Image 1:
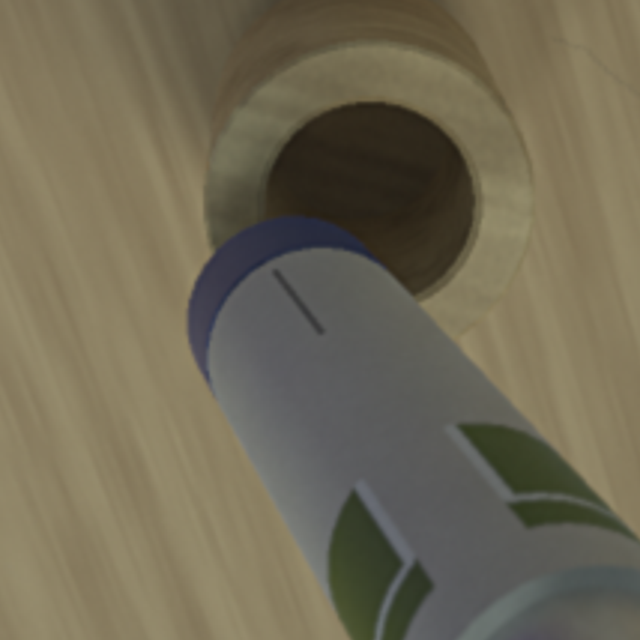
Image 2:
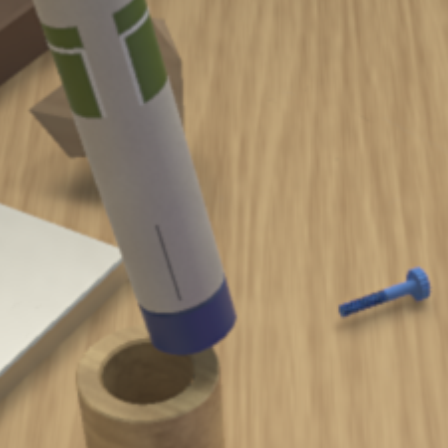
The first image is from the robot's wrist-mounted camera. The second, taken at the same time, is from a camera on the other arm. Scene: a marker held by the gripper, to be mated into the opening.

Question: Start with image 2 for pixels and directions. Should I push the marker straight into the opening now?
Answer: Not yet. Swing the marker's back end 11° right and 5° towards the camera, pivoting on its leading end. Shift the marker 9 mm left and 4 mm towards the camera. Then push it straight in.
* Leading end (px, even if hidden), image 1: (285, 313)
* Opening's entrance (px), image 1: (369, 207)
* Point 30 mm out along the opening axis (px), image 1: (388, 317)
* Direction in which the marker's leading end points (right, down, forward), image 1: [-0.23, -0.30, 0.93]
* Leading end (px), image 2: (194, 329)
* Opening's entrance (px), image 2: (147, 370)
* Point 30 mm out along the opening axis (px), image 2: (133, 237)
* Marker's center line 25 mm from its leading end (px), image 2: (157, 214)
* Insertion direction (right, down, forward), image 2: [0.11, 0.65, 0.75]
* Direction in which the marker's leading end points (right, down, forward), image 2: [0.30, 0.69, 0.66]
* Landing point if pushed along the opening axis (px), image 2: (195, 351)
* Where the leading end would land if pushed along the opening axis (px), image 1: (285, 294)
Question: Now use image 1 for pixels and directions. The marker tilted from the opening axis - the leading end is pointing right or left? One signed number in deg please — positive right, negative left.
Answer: -12
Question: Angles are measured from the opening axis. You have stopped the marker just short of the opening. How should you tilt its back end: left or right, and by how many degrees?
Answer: Left, 12°
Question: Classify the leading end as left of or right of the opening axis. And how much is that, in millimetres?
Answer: 7 mm left
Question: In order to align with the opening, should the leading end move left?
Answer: No
